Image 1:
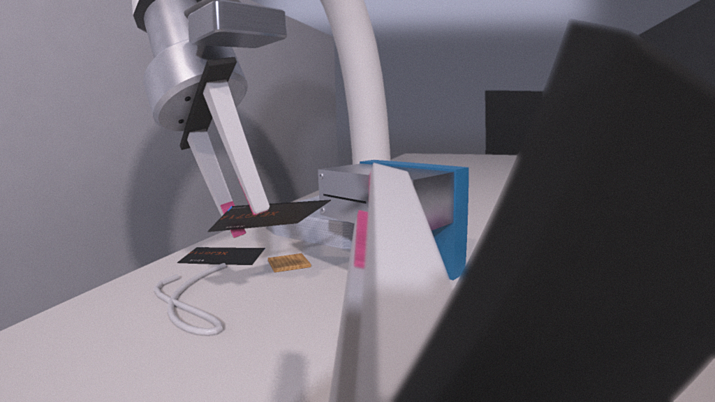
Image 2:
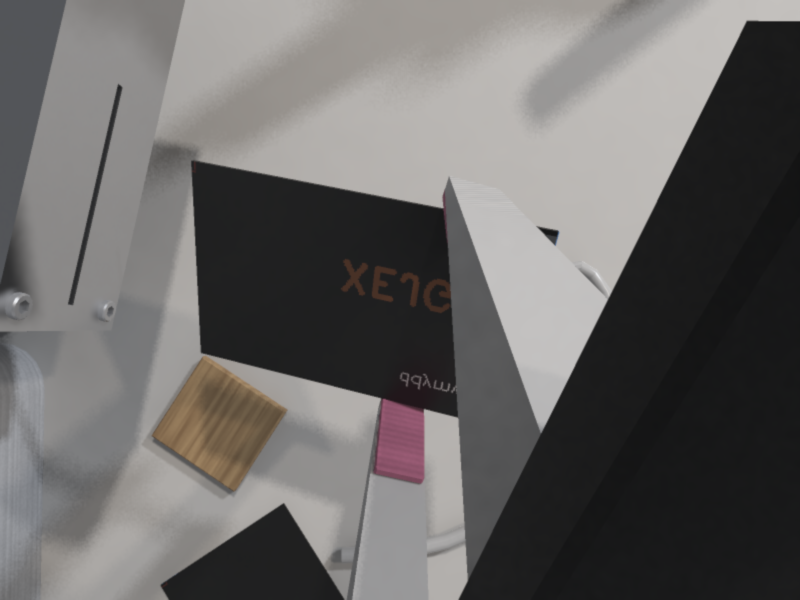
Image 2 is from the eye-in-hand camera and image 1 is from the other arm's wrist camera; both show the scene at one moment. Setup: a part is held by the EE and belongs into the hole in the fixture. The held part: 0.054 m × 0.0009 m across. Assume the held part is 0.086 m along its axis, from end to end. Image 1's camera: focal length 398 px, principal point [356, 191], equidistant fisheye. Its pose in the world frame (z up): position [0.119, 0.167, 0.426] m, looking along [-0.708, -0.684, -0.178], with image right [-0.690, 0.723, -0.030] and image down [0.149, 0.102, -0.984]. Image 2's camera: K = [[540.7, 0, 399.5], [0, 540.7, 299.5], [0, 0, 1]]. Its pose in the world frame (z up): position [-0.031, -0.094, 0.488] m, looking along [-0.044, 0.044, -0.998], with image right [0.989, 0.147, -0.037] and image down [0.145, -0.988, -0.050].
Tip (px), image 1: [313, 212]
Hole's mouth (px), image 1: [343, 198]
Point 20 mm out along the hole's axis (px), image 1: [325, 202]
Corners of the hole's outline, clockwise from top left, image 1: [323, 193], [365, 201], [365, 203], [323, 195]
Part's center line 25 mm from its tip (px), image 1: [288, 214]
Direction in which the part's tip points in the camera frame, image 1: [0.74, -0.04, 0.67]
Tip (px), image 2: [196, 264]
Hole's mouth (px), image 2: [95, 194]
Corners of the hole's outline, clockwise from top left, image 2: [117, 84], [122, 88], [73, 304], [67, 303]
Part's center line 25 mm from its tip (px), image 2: [287, 284]
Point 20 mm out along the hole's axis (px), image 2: [174, 209]
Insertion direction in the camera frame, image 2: [-0.98, -0.20, 0.05]
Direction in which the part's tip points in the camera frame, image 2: [-0.97, -0.21, 0.15]
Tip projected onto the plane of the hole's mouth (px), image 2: [107, 246]
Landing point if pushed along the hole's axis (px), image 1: [335, 207]

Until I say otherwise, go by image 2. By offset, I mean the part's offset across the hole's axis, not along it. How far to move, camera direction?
8.6 mm toward the camera.

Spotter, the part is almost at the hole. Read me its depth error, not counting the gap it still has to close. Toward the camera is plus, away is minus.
-8.6 mm

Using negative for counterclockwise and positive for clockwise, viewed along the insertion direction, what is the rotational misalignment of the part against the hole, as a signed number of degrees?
-30°

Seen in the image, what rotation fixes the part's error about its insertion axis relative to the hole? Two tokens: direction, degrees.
clockwise 30

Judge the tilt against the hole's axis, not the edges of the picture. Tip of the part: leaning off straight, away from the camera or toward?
Away

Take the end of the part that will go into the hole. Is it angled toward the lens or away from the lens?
Away from the lens

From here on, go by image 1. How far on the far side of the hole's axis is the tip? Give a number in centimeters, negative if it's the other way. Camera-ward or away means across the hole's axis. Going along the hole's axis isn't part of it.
+1.38

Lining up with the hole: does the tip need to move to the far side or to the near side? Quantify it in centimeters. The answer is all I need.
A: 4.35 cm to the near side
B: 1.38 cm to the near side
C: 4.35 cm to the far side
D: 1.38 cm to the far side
B

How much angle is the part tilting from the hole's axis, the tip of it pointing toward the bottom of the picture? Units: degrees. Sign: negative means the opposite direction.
+6
